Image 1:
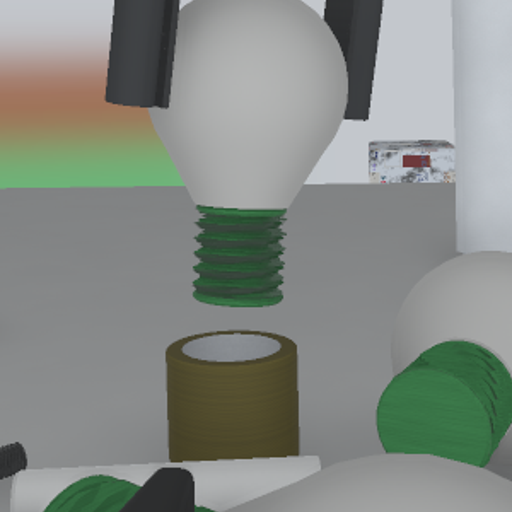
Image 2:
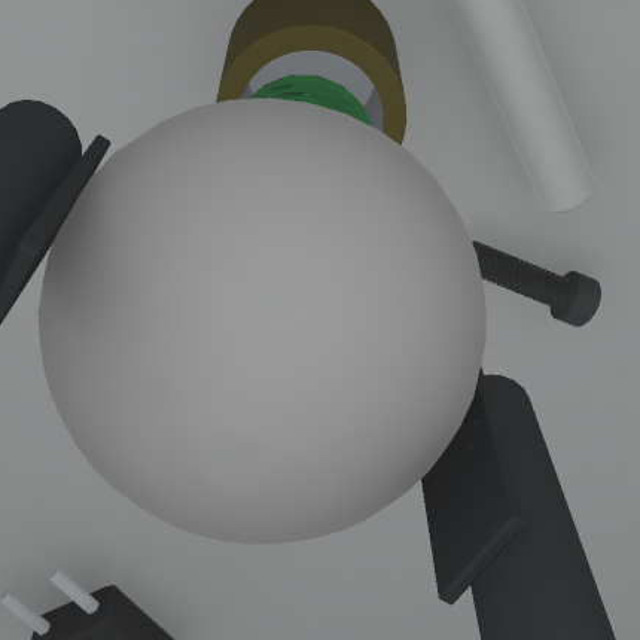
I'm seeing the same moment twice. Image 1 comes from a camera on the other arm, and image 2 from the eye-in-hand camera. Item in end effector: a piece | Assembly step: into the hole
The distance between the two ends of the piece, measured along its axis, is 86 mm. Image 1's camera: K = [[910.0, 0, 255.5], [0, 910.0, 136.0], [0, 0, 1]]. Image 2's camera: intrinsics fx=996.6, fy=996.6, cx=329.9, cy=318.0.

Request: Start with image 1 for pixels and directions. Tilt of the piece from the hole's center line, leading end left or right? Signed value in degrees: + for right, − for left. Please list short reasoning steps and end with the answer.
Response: Leading end at (237, 299)
50 mm back along its center line: (245, 118)
If it were straight, that would be at (232, 118)
The difference has a component of 12.8 px right
At about 3.64 px/mm, that's 12.8 / 3.64 = 3.5 mm
Its tail end leans asin(3.5 / 50) = 4° that way, so its leading end points left
Answer: -4
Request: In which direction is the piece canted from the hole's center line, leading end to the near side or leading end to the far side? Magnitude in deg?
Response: near side, 3 deg
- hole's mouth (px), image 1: (231, 347)
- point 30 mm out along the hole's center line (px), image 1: (228, 239)
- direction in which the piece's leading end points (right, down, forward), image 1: [-0.04, 1.00, 0.00]
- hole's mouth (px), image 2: (311, 120)
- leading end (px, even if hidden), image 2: (304, 142)
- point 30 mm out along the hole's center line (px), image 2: (309, 195)
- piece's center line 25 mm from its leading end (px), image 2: (291, 204)
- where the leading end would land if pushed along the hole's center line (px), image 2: (305, 112)
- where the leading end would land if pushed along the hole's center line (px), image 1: (238, 346)
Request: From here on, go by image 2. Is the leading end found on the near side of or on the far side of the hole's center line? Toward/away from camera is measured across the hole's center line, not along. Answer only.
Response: near side
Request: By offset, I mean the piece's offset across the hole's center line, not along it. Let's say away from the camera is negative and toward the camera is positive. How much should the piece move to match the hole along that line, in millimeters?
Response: -1.7 mm
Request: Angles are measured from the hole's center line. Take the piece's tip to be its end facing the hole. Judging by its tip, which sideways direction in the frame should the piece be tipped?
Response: Left
